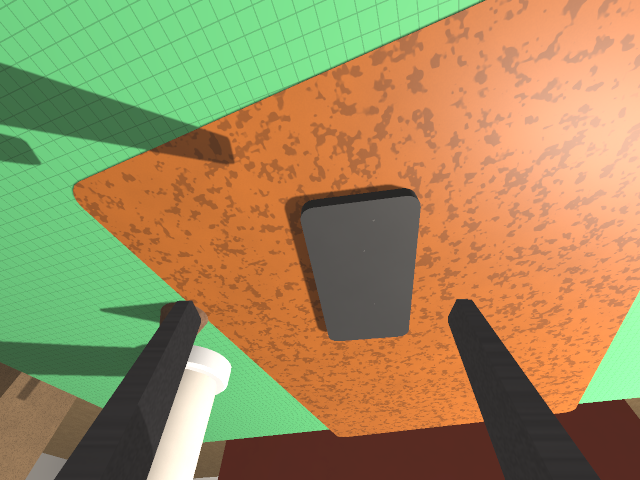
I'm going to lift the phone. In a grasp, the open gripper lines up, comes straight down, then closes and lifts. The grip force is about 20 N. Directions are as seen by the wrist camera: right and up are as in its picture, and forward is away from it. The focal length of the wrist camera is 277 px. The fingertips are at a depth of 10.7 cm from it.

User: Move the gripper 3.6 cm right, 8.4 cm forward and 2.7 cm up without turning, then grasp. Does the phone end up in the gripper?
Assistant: Yes.

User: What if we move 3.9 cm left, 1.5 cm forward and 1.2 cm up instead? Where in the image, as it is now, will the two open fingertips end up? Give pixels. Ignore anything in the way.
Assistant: (124, 273) and (347, 272)

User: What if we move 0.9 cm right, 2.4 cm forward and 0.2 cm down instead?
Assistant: (237, 300) and (446, 299)
